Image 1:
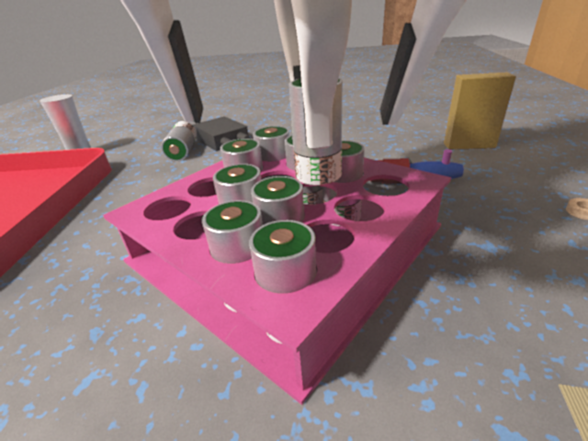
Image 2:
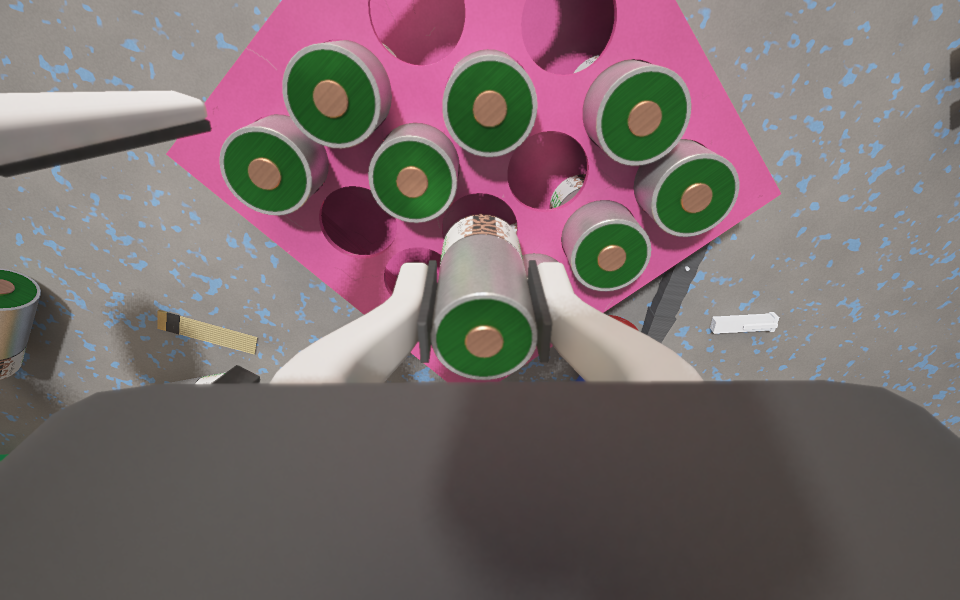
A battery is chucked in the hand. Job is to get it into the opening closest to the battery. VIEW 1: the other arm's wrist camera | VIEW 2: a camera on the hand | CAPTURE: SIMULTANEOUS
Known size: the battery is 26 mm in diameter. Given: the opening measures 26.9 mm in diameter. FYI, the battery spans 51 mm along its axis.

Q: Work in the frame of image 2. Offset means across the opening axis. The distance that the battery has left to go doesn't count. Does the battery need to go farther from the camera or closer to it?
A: Closer to the camera, by 2.9 mm.

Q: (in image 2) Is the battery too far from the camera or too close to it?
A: Too far from the camera, by 2.9 mm.

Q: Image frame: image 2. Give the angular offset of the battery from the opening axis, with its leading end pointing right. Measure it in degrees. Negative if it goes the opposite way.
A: 0

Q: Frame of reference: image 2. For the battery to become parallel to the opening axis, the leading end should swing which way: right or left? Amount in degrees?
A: 0°
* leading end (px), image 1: x=318, y=174
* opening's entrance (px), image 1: x=314, y=192
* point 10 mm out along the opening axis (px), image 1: x=313, y=177
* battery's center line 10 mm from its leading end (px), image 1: x=317, y=158
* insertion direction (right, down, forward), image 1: [0.07, 0.83, 0.55]
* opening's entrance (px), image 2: x=479, y=230
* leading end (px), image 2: x=481, y=250
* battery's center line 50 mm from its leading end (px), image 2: x=484, y=340
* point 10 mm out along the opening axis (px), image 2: x=480, y=241
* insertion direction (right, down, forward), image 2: [-0.01, -0.52, 0.85]
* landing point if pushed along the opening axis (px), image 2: x=481, y=237
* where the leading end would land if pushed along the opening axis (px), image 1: x=318, y=191
